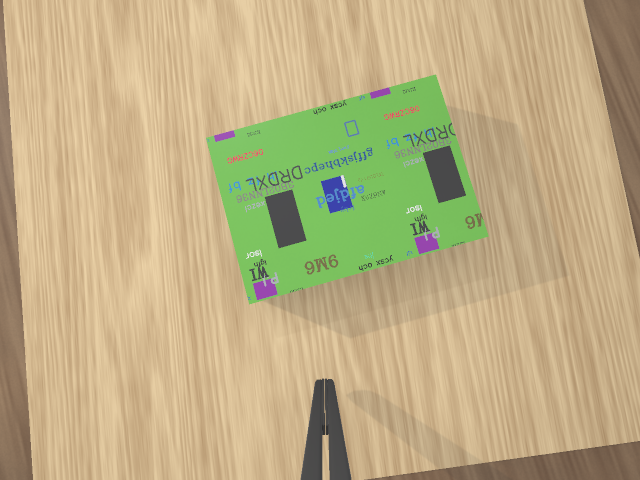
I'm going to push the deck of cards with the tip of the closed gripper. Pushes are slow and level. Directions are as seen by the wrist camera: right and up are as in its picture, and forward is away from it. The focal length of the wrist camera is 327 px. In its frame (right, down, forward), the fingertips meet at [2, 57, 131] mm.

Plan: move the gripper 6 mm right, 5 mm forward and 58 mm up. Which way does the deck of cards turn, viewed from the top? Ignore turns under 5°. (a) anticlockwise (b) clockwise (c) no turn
c

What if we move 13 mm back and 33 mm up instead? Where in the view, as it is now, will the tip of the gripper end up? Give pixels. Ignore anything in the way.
[325, 307]

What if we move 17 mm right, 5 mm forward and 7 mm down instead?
[365, 395]
